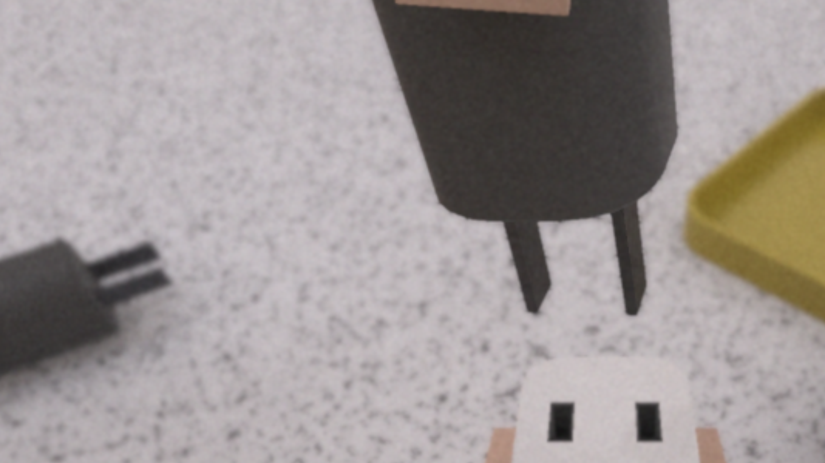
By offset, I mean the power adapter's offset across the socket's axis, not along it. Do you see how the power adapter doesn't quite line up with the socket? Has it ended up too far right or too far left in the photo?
It's ended up too far left.

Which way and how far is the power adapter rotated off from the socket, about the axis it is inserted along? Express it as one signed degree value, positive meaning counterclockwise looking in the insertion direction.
-14°

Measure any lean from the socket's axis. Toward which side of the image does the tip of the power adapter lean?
Right
